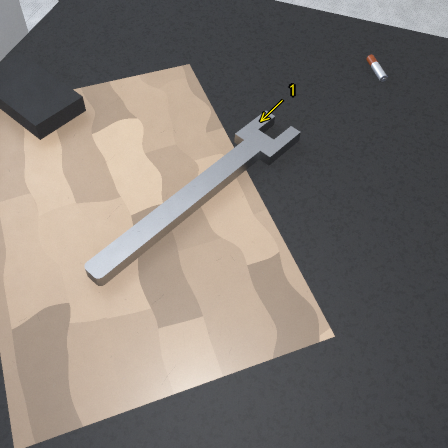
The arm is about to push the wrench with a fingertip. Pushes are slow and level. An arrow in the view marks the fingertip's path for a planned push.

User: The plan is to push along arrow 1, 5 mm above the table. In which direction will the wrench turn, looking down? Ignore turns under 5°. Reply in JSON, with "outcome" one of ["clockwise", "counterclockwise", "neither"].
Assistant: {"outcome": "neither"}

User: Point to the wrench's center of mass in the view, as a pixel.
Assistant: (205, 186)
